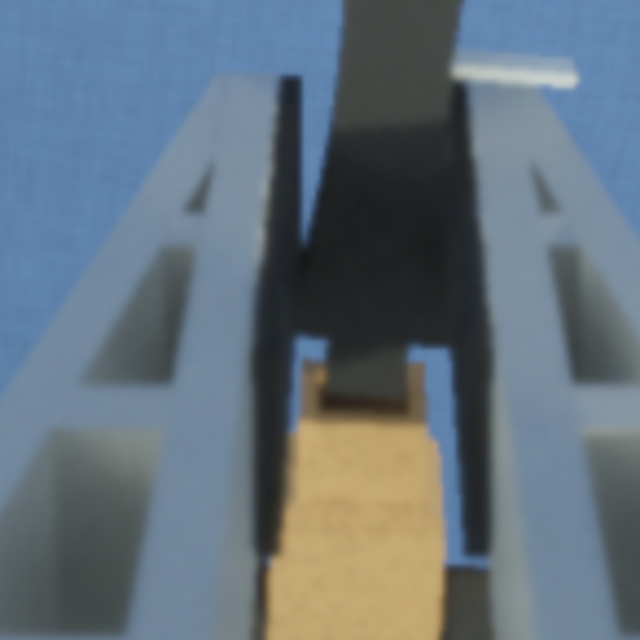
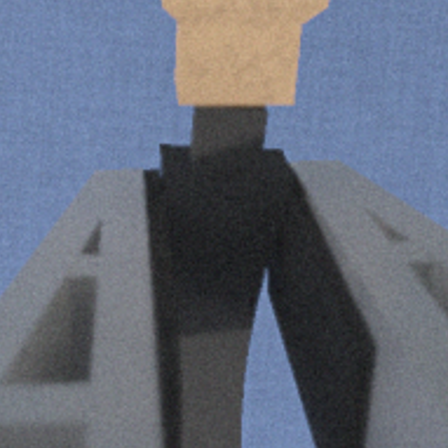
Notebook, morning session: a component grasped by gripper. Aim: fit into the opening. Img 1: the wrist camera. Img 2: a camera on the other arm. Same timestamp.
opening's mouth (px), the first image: [363, 391]
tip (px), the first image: [363, 379]
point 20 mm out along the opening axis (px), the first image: [377, 128]
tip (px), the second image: [230, 101]
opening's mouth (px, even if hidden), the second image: [231, 92]
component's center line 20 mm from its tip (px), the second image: [207, 315]
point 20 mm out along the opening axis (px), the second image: [217, 311]
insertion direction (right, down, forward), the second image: [0.00, -0.85, -0.52]
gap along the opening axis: 0.8 mm
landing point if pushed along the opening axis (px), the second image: [231, 91]
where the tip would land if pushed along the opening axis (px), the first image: [363, 389]

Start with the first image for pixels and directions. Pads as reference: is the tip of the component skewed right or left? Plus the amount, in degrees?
5° left

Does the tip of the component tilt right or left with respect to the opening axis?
left

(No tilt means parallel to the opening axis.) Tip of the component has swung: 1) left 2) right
1

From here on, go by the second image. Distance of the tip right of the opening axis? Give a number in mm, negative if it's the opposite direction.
0.0

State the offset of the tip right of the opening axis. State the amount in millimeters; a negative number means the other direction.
0.0
